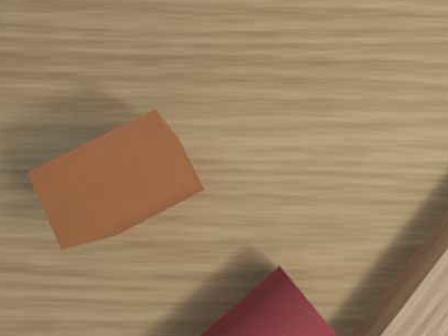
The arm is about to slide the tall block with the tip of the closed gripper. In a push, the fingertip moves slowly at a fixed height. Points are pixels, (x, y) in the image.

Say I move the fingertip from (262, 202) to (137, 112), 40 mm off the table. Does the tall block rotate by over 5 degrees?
Yes.

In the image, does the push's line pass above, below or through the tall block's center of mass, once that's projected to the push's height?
Above it

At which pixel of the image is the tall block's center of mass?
(132, 182)
